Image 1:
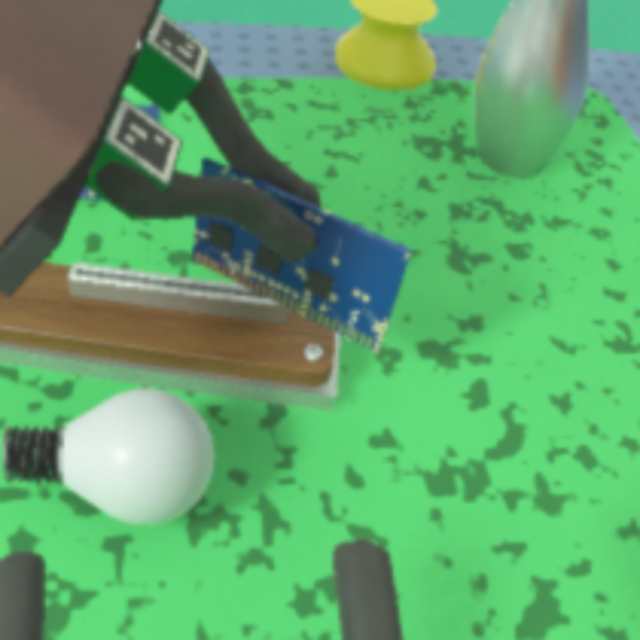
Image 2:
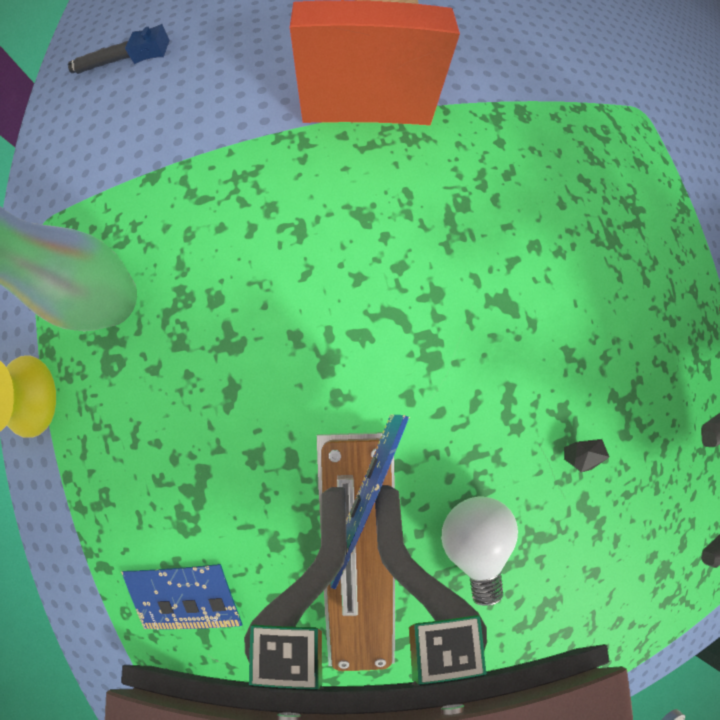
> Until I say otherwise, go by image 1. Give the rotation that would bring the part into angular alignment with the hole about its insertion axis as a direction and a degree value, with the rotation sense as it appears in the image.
anticlockwise 24 deg
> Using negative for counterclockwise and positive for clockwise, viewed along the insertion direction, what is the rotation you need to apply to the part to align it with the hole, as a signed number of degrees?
-24°
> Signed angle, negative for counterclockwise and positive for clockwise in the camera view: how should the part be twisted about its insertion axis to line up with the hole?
-24°
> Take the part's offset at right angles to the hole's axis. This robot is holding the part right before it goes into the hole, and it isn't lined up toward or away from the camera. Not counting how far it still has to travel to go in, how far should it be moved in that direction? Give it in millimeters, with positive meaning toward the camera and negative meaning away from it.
-8.3 mm
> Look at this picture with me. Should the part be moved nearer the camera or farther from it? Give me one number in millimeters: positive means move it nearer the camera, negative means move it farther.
-8.3 mm
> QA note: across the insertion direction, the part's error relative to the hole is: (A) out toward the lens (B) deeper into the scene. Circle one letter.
A
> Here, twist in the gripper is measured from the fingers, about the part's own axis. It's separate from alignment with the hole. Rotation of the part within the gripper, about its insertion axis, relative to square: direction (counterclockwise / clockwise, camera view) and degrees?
clockwise, 24°
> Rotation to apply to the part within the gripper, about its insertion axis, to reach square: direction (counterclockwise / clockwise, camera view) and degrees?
counterclockwise, 24°
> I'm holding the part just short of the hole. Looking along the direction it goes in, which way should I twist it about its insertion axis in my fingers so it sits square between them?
Counterclockwise
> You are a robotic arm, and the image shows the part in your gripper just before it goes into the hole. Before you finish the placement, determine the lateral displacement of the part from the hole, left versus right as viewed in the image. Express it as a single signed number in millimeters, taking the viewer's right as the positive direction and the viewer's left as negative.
+27.4 mm
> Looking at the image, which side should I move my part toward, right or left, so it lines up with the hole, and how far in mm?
Left, 27.4 mm
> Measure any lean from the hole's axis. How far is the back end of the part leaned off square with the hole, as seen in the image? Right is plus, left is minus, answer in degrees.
3°
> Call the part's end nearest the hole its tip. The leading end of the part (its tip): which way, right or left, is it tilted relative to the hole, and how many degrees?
Left, 3°
